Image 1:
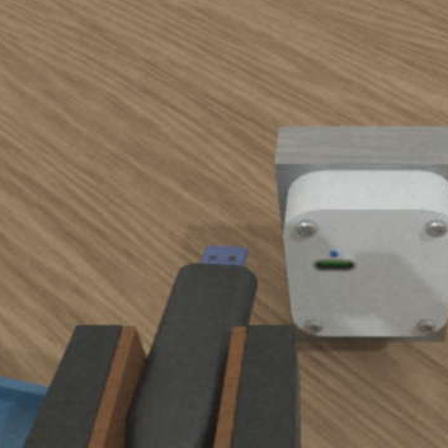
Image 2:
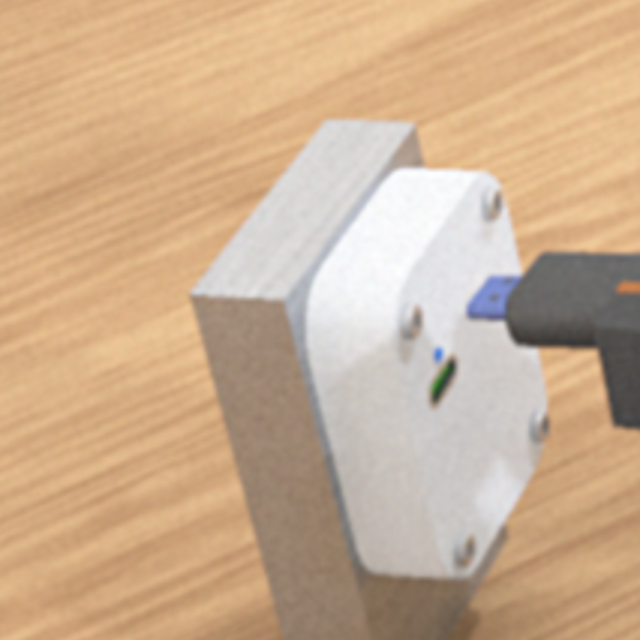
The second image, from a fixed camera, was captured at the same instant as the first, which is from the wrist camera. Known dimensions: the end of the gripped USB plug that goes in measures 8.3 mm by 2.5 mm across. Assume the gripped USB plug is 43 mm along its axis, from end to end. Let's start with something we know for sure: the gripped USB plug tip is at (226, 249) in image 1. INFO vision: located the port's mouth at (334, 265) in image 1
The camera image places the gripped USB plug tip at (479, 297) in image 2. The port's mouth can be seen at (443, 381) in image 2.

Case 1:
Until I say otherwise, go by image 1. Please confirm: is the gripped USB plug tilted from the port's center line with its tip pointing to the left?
No
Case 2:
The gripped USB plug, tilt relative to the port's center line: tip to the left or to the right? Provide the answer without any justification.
Right
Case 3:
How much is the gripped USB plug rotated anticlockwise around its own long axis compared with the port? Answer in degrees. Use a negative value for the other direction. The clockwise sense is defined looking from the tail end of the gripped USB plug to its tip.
0
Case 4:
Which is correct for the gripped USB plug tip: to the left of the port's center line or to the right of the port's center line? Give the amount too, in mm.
Left, 22.8 mm
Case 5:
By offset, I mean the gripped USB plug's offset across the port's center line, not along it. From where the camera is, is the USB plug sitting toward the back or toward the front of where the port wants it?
front
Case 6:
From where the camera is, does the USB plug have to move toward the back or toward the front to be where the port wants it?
back
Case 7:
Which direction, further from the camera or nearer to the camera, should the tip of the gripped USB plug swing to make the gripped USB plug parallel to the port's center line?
Nearer
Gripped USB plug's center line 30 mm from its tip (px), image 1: (185, 387)
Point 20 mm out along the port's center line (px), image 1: (332, 339)
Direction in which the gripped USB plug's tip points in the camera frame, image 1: [0.07, -0.60, 0.79]
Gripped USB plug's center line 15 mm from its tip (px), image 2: (588, 300)
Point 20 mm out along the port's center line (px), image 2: (583, 389)
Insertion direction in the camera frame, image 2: [-0.97, -0.04, 0.23]
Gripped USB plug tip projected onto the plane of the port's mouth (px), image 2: (343, 290)
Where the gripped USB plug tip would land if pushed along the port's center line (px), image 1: (239, 182)
